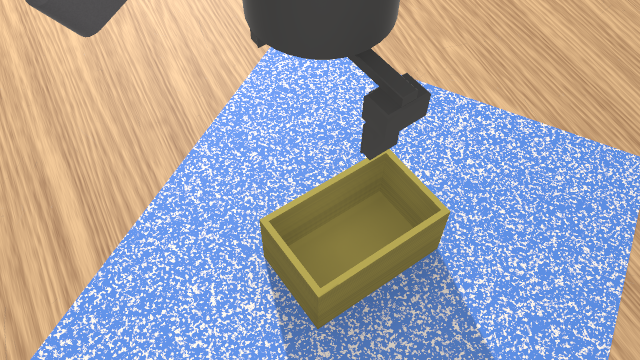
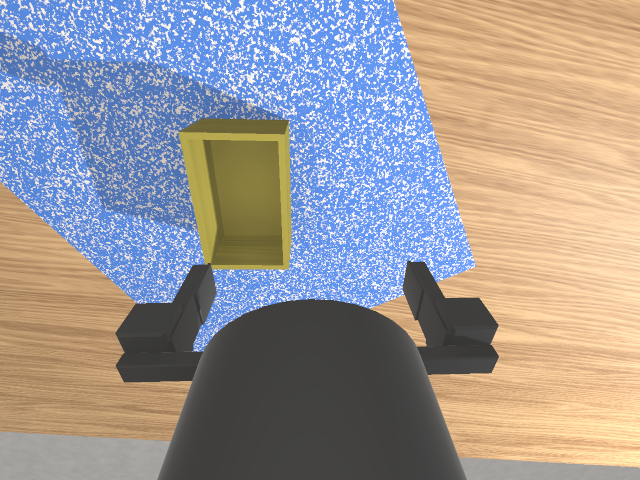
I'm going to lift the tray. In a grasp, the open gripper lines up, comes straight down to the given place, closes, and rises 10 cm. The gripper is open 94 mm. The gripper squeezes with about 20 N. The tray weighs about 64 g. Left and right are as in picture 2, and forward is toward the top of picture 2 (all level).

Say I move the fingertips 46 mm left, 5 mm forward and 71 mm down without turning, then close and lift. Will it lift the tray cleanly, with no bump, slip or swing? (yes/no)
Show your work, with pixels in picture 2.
Open fingertips: (171, 207) and (311, 206)
Their height above the table: 42 mm
Way in: clear.
The fingers overlap it by 4 mm from their tips.
Width at the pads: 61 mm
Once gripped, the pads press on it head-on.
Weight: about 64 g
Center of mass: (247, 193), 7 mm horizontally from the middle of where it's gripped
The pads can hold that.
Answer: yes
